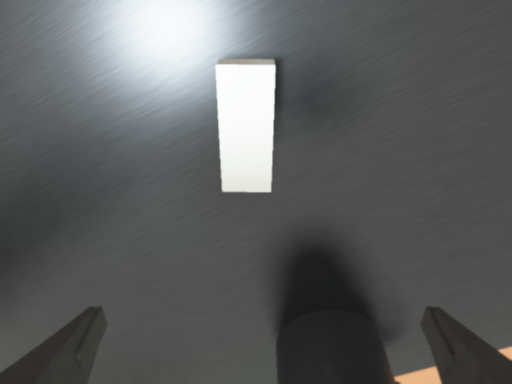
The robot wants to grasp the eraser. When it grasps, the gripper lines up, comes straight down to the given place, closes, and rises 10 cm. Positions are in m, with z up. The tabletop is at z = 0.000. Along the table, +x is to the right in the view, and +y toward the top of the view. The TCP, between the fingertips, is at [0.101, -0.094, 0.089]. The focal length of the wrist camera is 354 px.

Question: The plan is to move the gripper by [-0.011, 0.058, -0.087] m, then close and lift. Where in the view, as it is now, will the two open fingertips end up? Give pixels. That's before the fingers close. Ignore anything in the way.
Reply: [126, 66] and [352, 63]

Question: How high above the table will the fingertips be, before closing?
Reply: 0.002 m

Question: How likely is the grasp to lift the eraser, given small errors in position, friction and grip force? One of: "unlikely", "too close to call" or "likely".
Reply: likely
